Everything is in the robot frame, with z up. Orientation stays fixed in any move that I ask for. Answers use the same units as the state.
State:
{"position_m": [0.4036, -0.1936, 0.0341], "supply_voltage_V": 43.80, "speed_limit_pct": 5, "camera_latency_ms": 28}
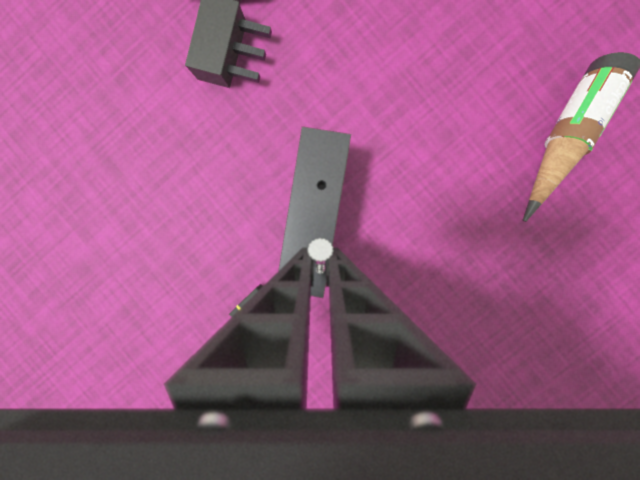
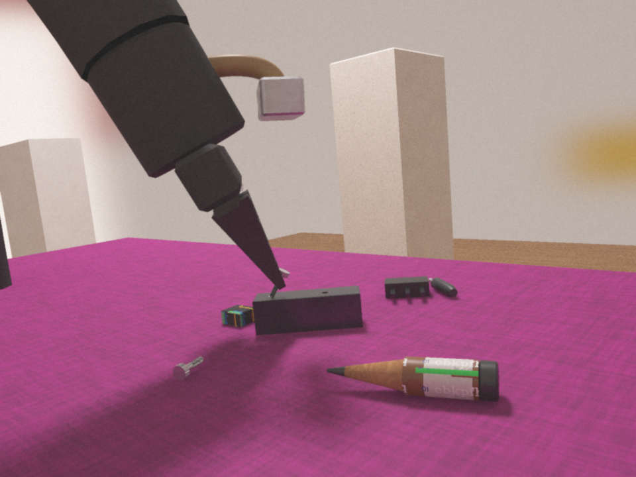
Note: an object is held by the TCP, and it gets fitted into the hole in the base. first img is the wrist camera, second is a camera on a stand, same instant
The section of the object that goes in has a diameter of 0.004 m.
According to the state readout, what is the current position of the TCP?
[0.4036, -0.1936, 0.0341]
